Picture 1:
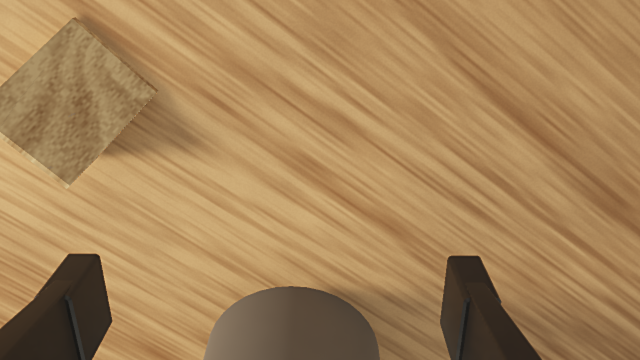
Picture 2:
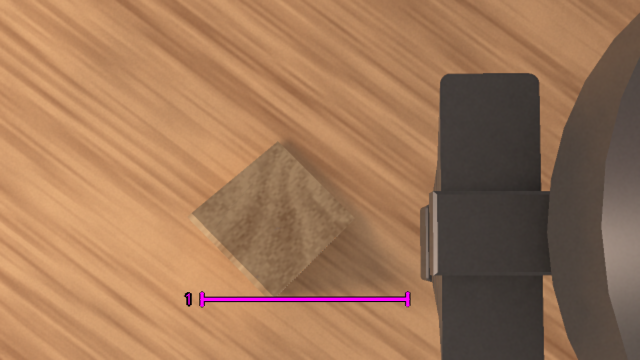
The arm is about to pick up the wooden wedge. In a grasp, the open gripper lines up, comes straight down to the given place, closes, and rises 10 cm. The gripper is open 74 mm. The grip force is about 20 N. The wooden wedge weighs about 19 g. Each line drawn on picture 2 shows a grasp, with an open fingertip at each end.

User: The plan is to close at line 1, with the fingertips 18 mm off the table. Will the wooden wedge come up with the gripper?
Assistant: No
